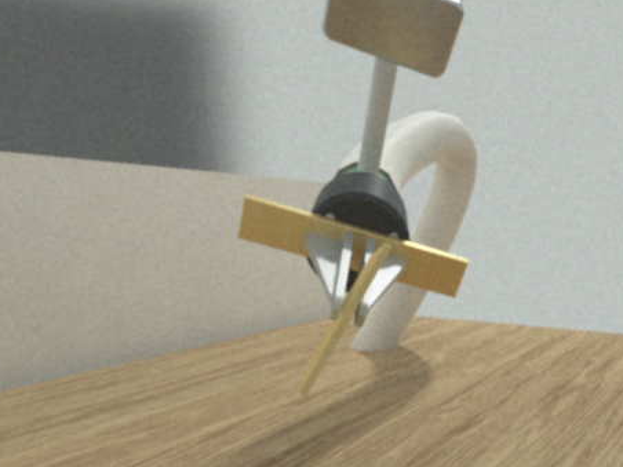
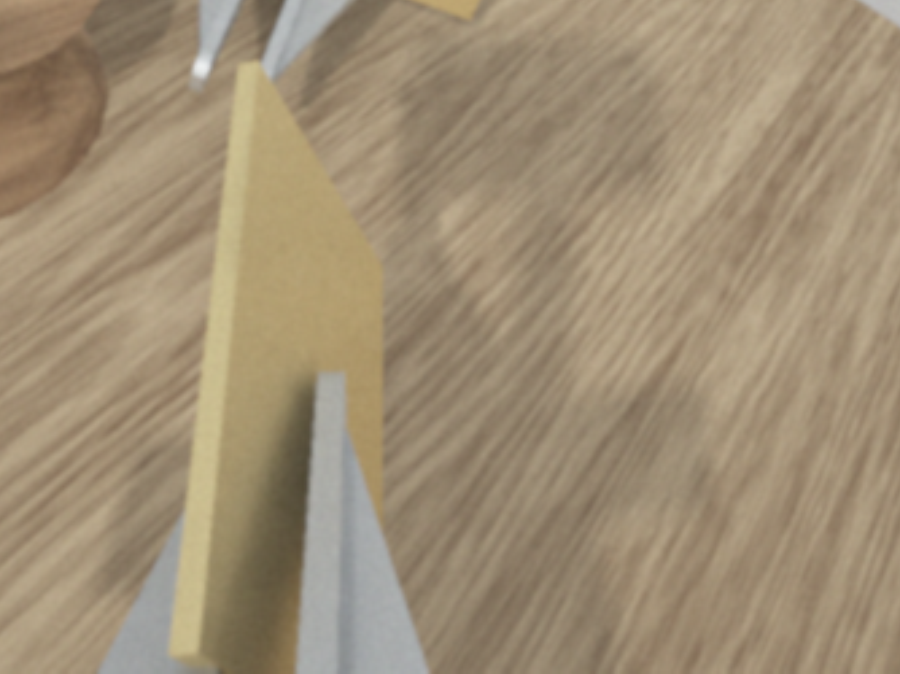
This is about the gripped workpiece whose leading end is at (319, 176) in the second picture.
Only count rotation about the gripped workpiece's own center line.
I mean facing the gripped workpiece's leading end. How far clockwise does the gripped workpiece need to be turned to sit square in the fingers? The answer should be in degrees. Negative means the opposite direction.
-16
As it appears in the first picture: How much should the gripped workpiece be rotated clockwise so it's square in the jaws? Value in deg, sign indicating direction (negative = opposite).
-16
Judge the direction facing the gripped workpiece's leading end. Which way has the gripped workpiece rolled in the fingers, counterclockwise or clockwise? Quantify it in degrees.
clockwise, 16 degrees
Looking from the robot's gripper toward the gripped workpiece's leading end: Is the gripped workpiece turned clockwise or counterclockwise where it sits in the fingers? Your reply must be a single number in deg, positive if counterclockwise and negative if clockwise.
16
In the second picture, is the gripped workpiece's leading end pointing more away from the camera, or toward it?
away
